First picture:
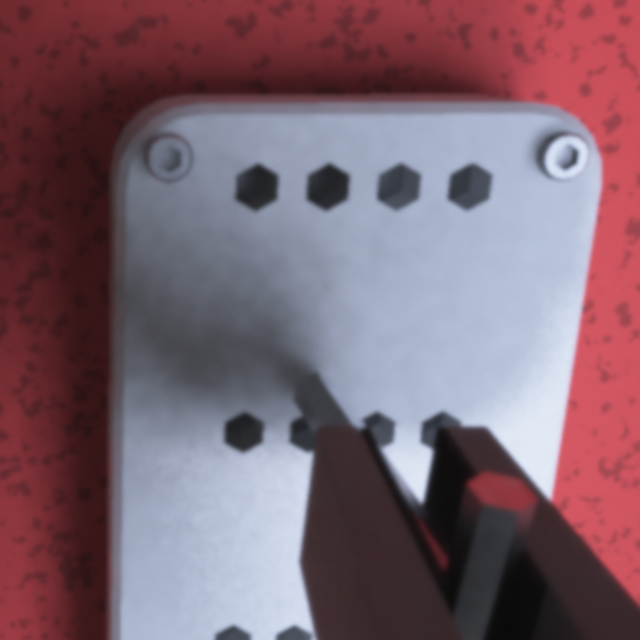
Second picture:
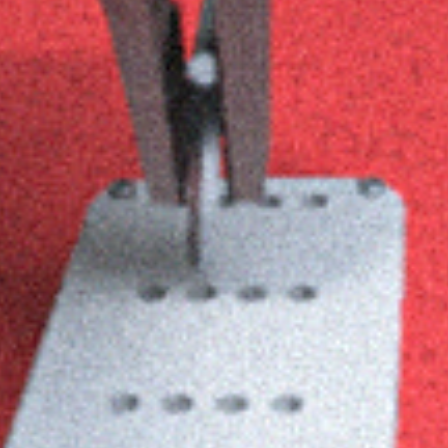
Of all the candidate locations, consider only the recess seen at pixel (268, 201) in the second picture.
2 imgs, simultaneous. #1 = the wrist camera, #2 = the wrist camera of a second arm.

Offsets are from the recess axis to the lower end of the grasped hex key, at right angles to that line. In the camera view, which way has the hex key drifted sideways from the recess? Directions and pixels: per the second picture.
To the left

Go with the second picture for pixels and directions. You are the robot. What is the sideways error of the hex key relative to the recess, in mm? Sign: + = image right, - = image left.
-11.4 mm

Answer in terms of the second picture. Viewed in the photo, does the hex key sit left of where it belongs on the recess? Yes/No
Yes

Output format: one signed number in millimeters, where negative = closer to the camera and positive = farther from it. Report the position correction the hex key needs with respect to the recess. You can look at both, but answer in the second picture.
21.0

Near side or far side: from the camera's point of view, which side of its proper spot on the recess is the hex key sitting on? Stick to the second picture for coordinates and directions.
Near side

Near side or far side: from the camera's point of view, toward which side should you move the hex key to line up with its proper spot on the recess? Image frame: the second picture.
Far side

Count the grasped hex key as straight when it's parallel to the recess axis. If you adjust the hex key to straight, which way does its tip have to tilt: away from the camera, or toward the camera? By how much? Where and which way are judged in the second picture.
Toward the camera, 12 degrees

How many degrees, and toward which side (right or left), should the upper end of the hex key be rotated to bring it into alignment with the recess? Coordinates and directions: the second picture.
6° to the left

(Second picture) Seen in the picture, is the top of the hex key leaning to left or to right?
right

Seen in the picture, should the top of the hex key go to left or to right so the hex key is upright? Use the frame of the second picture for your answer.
left
